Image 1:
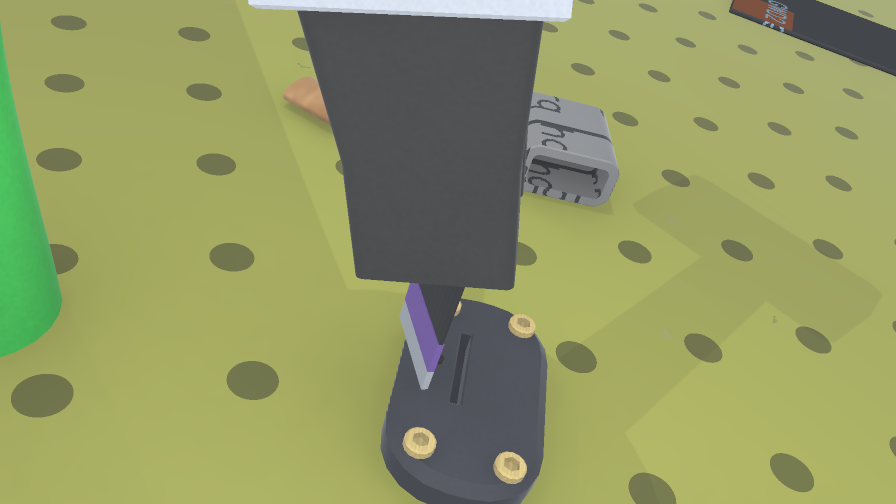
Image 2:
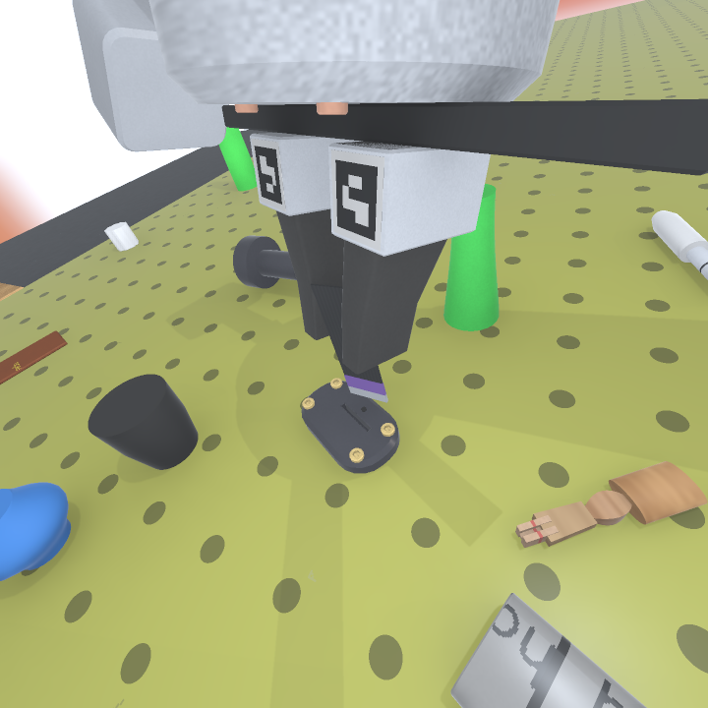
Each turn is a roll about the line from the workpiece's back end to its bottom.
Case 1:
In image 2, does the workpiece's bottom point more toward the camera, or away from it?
Away
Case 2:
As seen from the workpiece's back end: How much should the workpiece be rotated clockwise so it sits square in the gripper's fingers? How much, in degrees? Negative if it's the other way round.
24
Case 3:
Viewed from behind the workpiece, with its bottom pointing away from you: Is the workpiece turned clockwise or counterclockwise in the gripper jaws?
Counterclockwise
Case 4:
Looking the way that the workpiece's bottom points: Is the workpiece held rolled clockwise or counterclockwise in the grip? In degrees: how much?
Counterclockwise, 24 degrees
